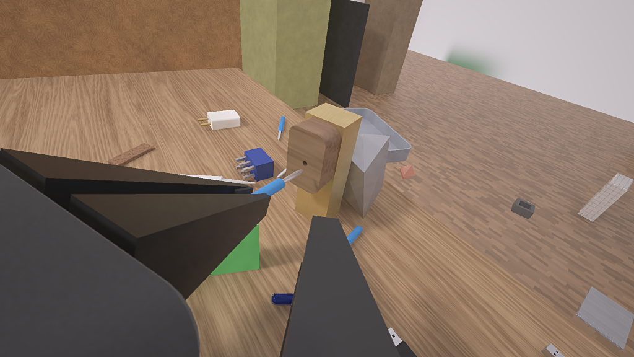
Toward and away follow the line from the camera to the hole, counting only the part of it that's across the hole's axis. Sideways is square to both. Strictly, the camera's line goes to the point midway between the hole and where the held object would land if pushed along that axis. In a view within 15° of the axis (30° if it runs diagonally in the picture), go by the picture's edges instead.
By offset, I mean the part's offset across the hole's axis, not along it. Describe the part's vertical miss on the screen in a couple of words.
Too far down
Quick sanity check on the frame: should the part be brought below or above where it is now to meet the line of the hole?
Above
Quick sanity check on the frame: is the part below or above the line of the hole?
Below
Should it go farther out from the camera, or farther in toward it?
Farther out from the camera, 2.3 mm.
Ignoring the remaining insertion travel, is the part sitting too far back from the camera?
No.
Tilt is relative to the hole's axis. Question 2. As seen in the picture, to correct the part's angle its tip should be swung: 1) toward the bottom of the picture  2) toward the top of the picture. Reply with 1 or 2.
2
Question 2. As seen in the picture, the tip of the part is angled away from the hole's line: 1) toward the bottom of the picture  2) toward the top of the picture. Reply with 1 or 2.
1
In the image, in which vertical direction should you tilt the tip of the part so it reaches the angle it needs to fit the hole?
Up
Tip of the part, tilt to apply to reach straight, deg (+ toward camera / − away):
9°
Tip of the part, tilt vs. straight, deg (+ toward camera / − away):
-9°
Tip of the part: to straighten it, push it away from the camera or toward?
Toward
